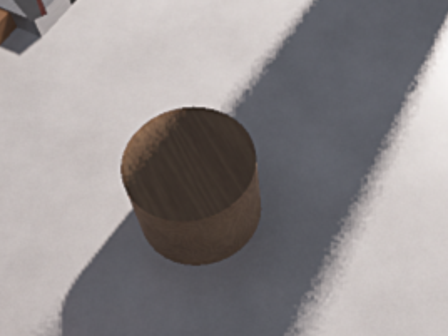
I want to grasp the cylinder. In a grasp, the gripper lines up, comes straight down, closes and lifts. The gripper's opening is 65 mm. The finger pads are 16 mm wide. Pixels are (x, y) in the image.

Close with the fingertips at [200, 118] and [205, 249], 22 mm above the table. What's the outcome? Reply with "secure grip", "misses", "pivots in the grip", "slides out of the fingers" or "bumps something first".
secure grip
